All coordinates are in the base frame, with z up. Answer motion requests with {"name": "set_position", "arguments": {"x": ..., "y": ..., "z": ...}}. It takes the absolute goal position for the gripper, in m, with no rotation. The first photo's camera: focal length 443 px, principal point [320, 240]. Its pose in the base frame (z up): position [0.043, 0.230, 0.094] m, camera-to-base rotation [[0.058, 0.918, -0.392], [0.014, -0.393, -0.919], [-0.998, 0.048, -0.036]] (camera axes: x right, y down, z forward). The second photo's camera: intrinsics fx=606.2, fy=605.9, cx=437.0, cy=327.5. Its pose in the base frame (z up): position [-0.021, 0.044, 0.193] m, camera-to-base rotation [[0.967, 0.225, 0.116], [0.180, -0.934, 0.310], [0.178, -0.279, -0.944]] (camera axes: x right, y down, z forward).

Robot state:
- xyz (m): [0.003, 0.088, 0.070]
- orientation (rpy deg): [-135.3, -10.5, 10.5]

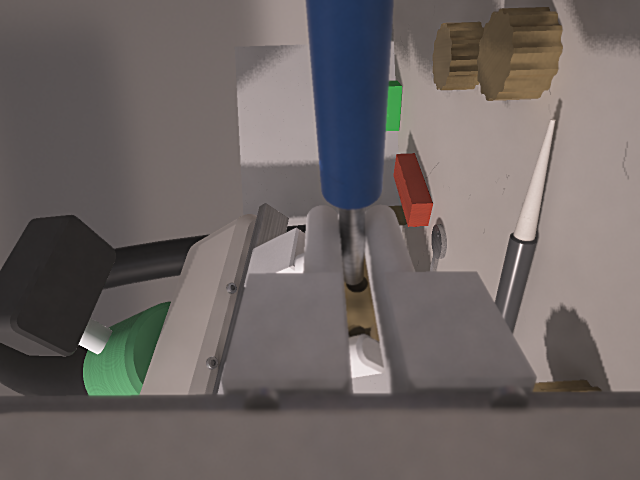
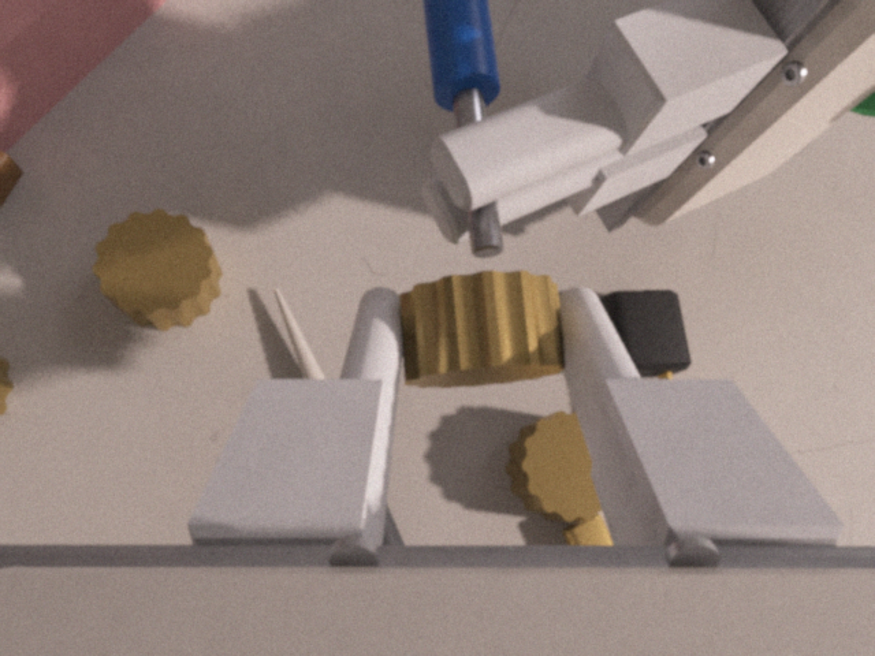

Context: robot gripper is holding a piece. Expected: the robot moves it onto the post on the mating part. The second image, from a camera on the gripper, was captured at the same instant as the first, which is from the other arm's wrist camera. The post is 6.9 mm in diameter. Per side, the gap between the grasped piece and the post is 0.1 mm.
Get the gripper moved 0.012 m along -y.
{"name": "set_position", "arguments": {"x": 0.003, "y": 0.076, "z": 0.070}}
